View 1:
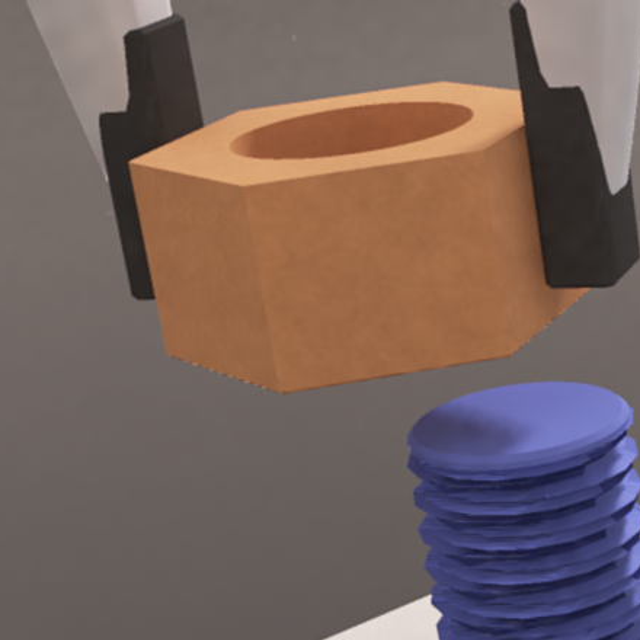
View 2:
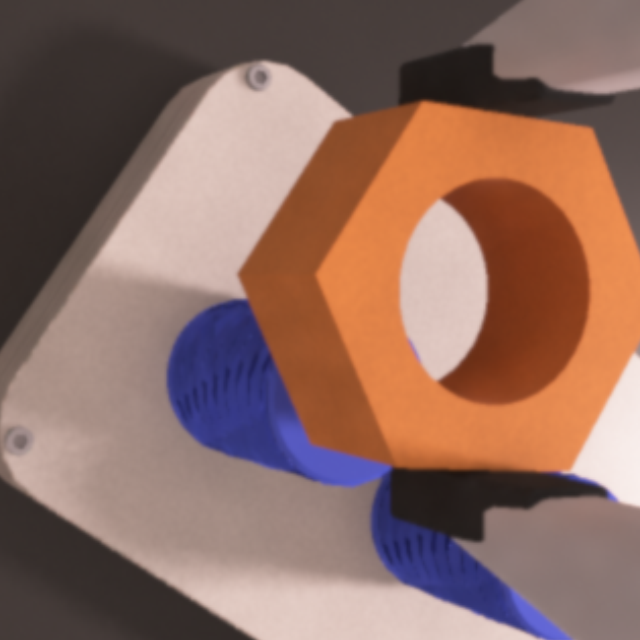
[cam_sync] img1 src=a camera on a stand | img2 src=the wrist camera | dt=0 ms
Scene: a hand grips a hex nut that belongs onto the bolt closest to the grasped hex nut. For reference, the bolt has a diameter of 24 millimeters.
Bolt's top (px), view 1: (517, 417)
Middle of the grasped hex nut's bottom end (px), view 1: (383, 322)
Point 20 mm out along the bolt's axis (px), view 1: (490, 229)
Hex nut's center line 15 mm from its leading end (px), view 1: (360, 181)
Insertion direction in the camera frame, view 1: [0.11, 0.93, 0.34]
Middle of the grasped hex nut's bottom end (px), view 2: (402, 288)
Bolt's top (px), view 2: (351, 396)
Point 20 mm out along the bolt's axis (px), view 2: (434, 410)
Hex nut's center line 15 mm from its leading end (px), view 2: (470, 290)
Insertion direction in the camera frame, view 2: [-0.42, 0.01, 0.91]
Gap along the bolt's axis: 10.1 mm
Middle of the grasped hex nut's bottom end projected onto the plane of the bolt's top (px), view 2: (362, 288)
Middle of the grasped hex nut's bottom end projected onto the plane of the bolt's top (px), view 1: (398, 414)
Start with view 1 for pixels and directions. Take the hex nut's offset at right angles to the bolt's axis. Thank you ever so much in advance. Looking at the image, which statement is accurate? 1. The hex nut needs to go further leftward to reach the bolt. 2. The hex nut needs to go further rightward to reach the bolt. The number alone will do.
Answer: 2
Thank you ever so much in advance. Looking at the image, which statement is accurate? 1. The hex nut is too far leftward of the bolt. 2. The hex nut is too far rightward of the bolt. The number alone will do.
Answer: 1
